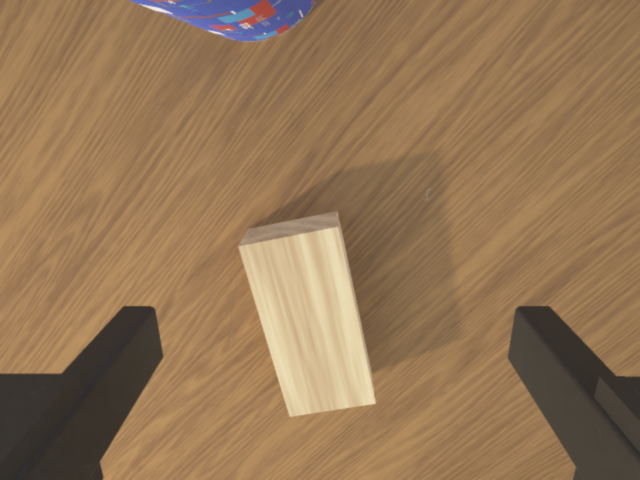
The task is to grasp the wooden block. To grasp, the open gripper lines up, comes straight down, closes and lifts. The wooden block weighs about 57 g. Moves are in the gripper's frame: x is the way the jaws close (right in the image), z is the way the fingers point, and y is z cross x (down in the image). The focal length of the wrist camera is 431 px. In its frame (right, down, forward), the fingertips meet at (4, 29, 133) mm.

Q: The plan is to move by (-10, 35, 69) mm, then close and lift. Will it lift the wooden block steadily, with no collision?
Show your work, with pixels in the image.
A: Open fingertips: (202, 316) and (423, 316)
Their height above the table: 12 mm
Way in: clear.
The fingers overlap it by 11 mm from their tips.
Width at the pads: 47 mm
Once gripped, the pads press on it about 10° from head-on.
Weight: about 57 g
Center of mass: (312, 317), 1 mm horizontally from the middle of where it's gripped
The pads can hold that.
Answer: Yes
